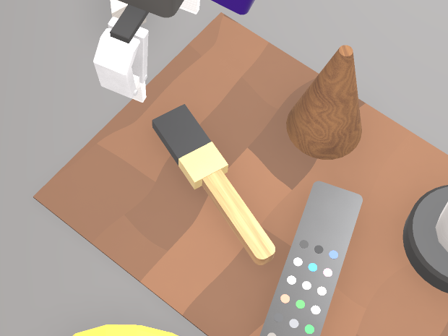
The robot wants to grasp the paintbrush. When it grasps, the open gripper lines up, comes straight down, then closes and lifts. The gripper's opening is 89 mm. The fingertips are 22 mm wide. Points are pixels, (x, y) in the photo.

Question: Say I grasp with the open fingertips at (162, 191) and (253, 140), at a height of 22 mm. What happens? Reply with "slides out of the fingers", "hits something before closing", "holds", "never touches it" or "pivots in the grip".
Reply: never touches it
